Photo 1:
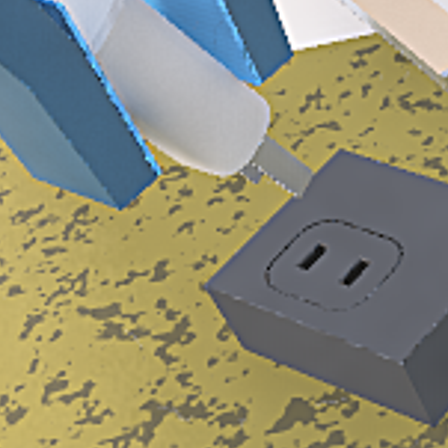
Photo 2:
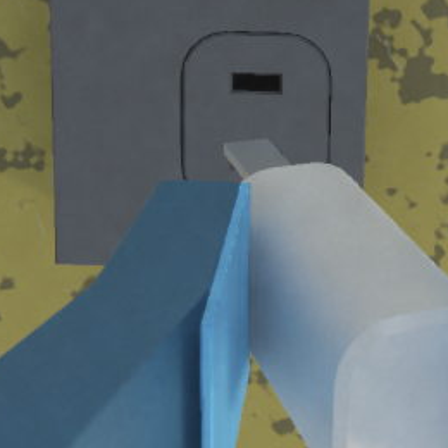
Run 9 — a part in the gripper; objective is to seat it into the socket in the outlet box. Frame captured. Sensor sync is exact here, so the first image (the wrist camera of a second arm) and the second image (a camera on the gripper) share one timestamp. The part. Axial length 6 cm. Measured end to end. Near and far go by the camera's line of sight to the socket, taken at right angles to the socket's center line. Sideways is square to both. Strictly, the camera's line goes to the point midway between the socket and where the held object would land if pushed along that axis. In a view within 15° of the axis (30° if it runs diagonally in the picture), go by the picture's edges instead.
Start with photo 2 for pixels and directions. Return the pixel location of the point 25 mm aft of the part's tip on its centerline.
(304, 265)
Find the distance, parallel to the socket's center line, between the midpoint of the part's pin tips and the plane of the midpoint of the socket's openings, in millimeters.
25.5 mm
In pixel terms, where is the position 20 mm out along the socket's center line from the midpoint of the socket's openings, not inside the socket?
(245, 165)
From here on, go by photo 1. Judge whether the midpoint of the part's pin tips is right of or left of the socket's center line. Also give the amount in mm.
Left, 1.0 mm
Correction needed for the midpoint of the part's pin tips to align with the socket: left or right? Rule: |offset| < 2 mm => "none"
none
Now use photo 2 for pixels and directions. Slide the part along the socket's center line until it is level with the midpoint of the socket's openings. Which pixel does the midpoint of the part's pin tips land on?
(257, 129)
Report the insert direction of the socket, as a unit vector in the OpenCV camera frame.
[-0.01, -0.22, 0.97]
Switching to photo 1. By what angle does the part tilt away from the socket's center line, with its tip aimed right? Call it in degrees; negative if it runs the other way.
19
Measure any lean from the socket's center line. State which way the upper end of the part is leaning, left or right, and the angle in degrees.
Left, 19 degrees
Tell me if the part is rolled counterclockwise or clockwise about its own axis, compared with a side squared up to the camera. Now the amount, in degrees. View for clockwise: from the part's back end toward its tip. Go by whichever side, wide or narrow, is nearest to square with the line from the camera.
Counterclockwise, 15 degrees
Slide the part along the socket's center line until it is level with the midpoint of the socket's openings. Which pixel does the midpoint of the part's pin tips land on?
(328, 263)
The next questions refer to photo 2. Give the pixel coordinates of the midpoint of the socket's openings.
(255, 122)
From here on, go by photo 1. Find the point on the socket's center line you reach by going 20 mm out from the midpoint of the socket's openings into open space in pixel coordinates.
(299, 198)
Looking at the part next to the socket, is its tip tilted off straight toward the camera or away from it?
Its tip is tilted off away from the camera.
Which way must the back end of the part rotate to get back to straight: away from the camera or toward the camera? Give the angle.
Away from the camera, 10°
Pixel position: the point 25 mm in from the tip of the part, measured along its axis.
(203, 117)
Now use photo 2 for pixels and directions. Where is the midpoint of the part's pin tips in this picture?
(244, 187)
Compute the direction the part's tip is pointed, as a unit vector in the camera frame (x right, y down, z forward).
[-0.37, -0.26, 0.89]
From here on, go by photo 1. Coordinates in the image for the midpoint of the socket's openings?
(334, 263)
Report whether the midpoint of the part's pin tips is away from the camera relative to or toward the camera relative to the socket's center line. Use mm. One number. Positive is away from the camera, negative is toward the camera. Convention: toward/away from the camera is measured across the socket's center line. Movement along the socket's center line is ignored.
0.9
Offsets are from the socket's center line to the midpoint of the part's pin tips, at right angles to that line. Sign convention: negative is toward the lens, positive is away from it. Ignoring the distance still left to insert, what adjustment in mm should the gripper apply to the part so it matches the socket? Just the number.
-0.9
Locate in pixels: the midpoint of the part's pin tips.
(284, 178)
